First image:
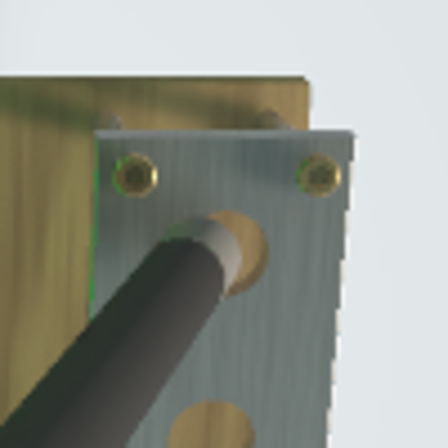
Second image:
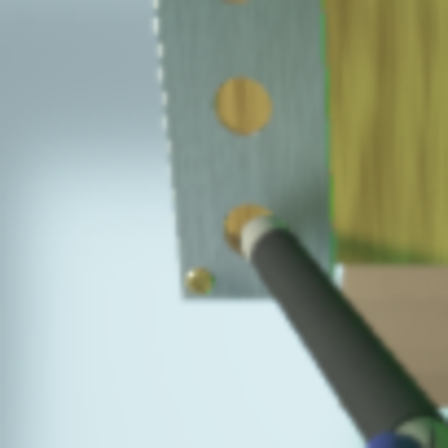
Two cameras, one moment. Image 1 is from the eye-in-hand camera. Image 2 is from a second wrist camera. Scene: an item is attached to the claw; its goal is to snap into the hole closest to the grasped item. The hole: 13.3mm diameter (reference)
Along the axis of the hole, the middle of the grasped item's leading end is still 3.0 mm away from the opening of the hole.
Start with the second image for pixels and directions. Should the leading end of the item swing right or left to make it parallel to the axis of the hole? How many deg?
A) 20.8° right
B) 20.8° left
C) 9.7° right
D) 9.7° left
A

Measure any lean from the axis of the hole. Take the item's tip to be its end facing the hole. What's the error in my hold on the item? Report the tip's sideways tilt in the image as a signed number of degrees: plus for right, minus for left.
-20.8°

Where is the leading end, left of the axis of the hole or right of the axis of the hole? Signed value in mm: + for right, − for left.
3.9

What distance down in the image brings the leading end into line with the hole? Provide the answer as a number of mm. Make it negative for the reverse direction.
-0.9
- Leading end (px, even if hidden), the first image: [201, 254]
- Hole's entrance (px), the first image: [223, 254]
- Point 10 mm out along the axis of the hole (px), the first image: [236, 274]
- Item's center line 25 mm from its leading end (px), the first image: [165, 302]
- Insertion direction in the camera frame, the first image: [0.00, -0.32, 0.95]
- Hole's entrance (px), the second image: [250, 231]
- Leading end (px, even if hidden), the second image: [265, 238]
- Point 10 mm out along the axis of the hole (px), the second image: [242, 243]
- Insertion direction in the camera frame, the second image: [0.00, -0.32, 0.95]
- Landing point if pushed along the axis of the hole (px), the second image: [267, 234]
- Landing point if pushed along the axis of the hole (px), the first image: [197, 248]
